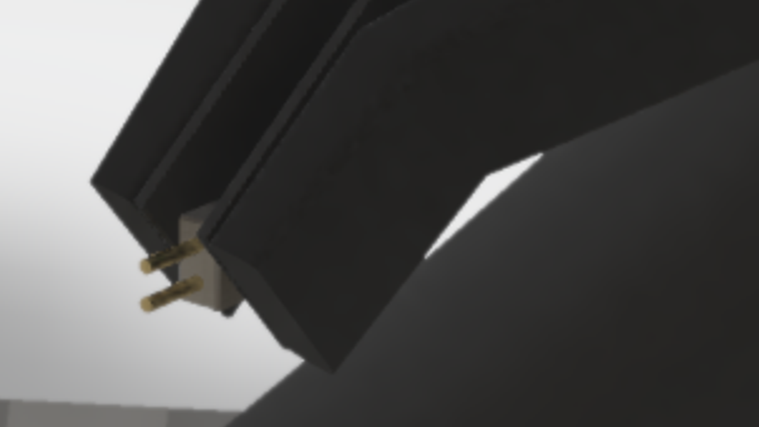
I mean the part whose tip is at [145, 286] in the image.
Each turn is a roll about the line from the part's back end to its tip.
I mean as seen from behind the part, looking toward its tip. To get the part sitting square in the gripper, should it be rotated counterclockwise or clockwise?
counterclockwise
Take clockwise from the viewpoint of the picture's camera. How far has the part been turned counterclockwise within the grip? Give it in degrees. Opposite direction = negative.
+12
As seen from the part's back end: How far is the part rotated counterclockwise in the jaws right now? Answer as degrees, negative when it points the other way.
-12
